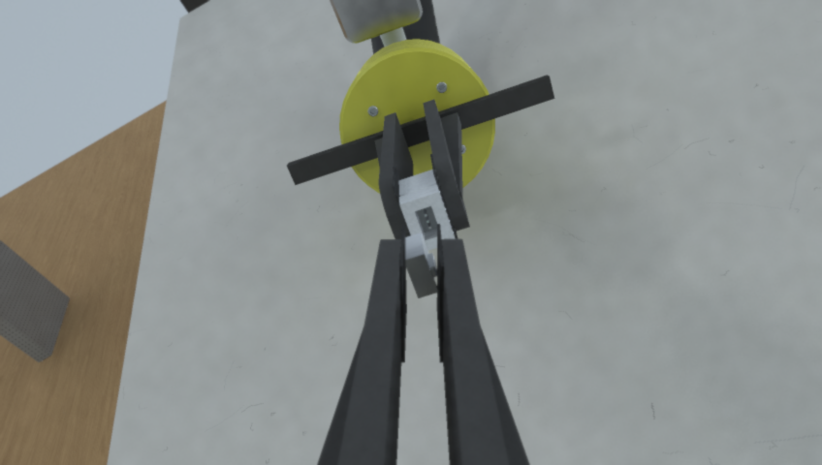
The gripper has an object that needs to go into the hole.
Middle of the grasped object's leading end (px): (418, 250)
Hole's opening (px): (428, 223)
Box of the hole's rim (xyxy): [414, 206, 441, 240]
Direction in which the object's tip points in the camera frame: [-0.03, -0.38, 0.92]
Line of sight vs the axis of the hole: 22°
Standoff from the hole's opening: 18.4 mm
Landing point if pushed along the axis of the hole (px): (415, 223)

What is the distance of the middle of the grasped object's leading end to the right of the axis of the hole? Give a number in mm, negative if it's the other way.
-3.5

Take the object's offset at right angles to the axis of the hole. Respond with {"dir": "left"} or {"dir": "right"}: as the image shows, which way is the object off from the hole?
{"dir": "left"}

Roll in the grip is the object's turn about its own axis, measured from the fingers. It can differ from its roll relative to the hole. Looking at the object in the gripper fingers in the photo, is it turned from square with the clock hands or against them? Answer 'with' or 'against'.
against

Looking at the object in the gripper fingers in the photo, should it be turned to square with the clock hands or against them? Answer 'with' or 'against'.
with
